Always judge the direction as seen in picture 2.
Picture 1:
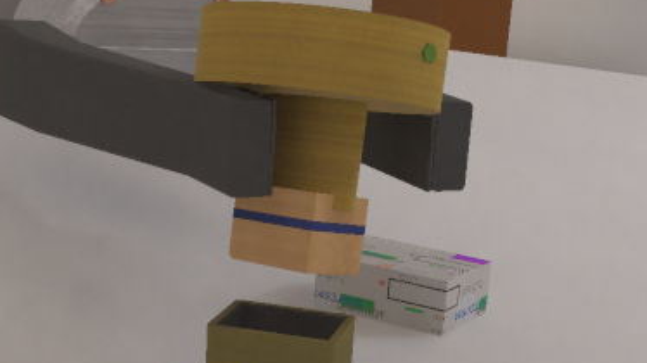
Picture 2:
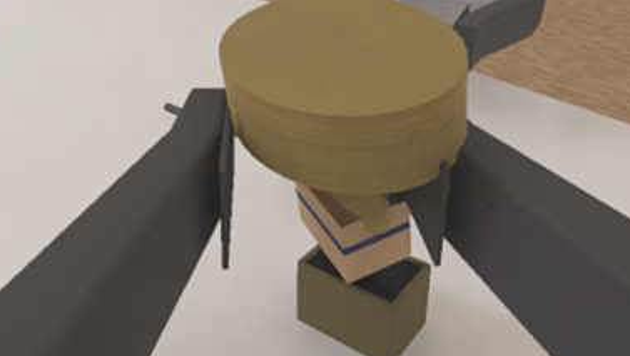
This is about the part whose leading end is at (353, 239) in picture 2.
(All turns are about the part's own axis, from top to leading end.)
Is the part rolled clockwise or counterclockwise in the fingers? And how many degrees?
counterclockwise, 22 deg
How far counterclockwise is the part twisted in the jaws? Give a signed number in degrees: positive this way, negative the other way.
22
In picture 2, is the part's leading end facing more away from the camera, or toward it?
away
